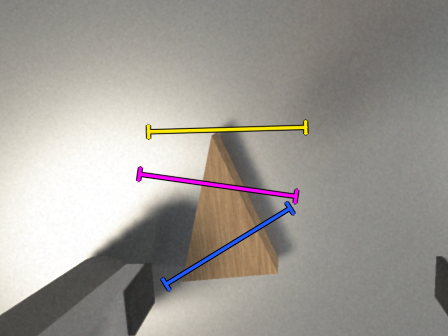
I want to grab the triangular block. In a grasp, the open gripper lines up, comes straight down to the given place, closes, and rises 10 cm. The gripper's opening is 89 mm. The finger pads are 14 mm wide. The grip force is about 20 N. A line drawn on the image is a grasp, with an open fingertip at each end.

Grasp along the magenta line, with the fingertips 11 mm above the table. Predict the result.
It's held firmly, and lifts cleanly.
